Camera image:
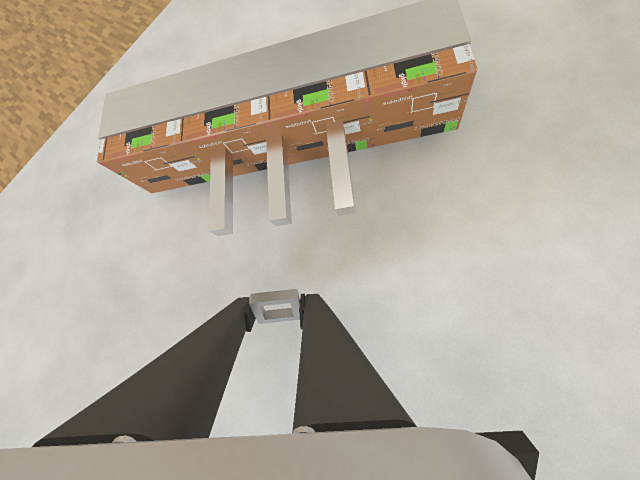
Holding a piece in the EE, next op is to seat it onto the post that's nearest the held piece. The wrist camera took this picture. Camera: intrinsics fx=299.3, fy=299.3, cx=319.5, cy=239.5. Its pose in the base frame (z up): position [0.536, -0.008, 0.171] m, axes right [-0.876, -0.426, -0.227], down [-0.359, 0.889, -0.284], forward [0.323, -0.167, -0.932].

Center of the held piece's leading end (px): (277, 302)
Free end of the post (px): (280, 222)
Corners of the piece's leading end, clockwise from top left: (249, 293), (297, 288), (301, 310), (259, 314)
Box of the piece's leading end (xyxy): [249, 288, 301, 314]
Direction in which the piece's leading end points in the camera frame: [-0.10, -0.77, 0.64]
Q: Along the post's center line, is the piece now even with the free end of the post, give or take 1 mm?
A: No
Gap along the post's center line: 0.0396 m
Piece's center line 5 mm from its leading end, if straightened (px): (277, 312)
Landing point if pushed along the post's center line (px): (274, 227)
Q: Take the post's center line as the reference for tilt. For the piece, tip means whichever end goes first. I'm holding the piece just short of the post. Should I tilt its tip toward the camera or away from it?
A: Toward the camera.
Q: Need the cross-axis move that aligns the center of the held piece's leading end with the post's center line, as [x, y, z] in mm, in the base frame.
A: [-5.0, -3.0, 5.4]
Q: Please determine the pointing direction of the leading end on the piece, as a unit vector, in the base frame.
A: [0.56, -0.75, -0.35]
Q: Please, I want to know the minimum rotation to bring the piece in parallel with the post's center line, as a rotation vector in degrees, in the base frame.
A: [-18, -11, -6]
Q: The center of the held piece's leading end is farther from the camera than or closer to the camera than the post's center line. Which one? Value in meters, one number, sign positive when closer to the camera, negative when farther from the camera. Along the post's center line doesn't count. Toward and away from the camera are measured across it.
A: -0.0071
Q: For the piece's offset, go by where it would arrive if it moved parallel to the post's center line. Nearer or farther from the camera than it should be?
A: farther
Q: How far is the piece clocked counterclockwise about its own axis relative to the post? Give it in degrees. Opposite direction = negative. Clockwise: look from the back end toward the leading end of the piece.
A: -13
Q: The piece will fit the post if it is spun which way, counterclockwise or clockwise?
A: counterclockwise
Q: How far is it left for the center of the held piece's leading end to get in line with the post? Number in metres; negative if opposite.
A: -0.0037
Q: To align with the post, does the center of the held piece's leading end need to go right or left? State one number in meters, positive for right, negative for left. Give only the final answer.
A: 0.0037
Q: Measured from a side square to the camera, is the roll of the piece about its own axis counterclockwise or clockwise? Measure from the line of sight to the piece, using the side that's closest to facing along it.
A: Counterclockwise
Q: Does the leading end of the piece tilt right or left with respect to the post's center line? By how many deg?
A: 2° right
